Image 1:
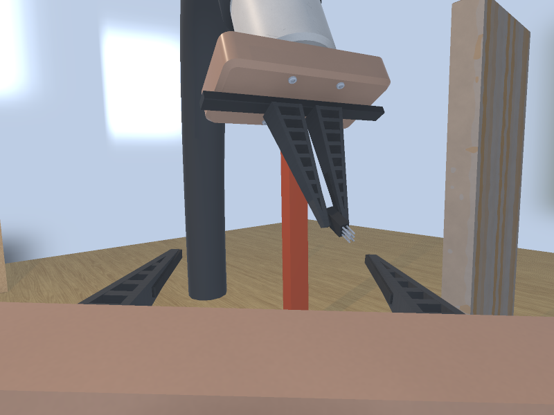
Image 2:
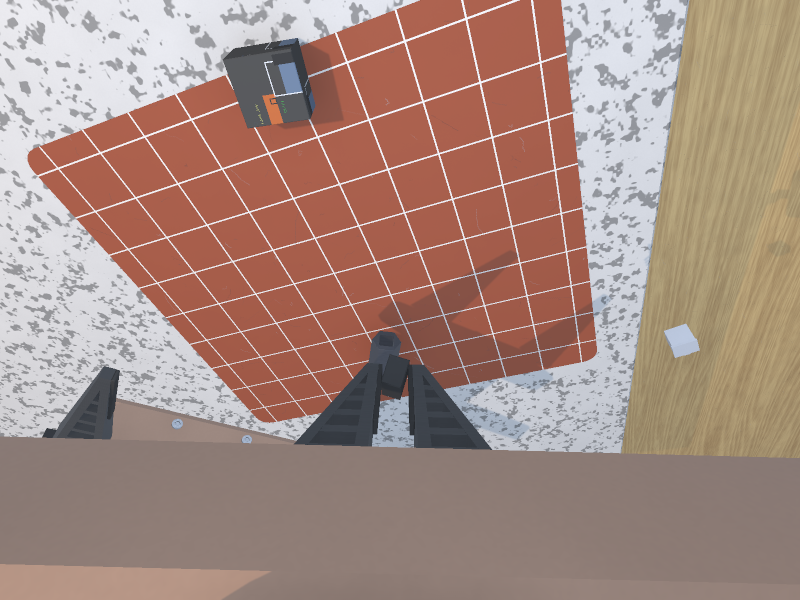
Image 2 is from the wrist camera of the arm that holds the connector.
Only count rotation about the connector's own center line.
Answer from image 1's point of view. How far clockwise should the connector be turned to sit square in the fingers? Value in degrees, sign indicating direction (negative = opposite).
16
